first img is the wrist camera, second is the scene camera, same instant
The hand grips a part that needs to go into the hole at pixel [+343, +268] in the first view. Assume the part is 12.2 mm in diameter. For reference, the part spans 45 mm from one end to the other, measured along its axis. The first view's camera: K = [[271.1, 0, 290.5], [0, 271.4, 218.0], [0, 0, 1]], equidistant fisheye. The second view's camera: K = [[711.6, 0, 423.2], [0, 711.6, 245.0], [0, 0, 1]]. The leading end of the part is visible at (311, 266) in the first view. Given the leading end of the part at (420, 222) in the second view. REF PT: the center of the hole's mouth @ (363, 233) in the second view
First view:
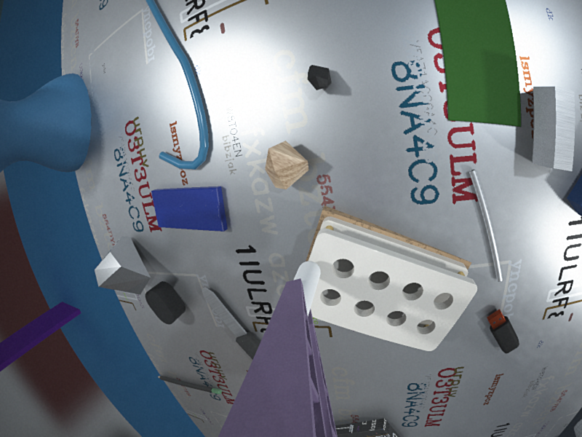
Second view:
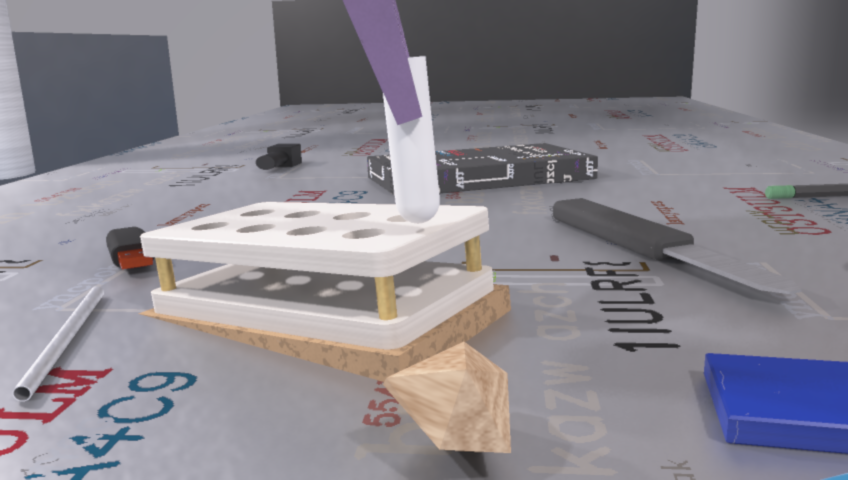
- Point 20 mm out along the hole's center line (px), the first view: (339, 288)
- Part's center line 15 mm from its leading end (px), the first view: (306, 281)
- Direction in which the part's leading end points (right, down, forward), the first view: [0.24, -0.34, 0.91]
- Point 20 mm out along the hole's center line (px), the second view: (355, 164)
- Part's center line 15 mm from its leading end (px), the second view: (414, 169)
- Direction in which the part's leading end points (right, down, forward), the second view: [0.10, 0.97, 0.23]
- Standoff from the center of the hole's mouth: 3 mm
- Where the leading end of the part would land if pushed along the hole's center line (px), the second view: (421, 232)
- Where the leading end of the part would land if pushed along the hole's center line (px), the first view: (312, 264)
